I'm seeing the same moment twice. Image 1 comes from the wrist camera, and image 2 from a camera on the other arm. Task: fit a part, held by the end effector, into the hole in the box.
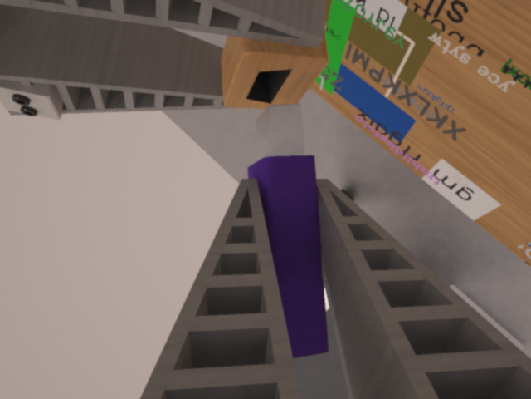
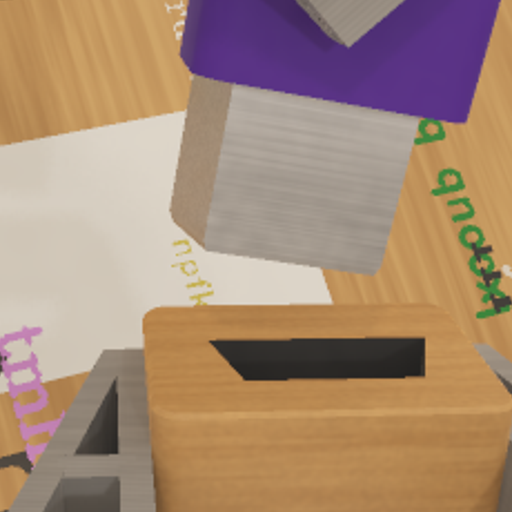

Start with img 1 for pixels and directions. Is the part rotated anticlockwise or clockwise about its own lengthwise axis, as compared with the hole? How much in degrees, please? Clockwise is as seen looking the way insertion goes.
1° anticlockwise
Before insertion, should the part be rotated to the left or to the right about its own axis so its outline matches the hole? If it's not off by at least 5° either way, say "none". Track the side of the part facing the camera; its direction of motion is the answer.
none
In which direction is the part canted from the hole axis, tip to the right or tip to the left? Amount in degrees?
2° right
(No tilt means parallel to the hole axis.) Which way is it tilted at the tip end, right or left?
right
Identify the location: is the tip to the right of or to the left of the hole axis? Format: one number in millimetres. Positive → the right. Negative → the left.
1.8
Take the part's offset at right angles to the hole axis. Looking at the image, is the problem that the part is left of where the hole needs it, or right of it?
It's right of it.
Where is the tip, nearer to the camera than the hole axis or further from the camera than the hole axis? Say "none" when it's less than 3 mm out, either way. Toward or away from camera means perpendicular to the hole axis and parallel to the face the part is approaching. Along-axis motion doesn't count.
Nearer
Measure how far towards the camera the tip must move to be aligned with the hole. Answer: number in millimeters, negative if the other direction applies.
-4.1
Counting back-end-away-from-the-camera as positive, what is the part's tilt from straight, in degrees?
9 degrees
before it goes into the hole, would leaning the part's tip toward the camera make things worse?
yes
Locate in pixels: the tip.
(275, 112)
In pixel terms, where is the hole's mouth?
(266, 87)
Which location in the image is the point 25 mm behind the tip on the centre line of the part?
(281, 202)
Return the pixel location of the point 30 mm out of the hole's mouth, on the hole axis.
(275, 185)
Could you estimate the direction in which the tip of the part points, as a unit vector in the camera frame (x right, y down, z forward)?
[-0.07, -1.00, 0.04]
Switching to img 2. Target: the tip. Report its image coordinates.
(283, 250)
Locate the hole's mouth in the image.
(326, 358)
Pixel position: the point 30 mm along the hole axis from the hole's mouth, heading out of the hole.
(353, 8)
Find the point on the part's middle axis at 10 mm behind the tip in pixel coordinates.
(308, 134)
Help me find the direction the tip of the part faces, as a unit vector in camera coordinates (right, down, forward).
[-0.19, 0.90, 0.40]
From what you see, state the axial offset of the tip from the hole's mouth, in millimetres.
10.2
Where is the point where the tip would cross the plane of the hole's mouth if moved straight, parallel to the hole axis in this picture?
(277, 357)
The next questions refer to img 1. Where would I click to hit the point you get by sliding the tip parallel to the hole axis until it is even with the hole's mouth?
(272, 79)
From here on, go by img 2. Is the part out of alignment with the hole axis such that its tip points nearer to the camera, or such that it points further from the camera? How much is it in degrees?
3° nearer
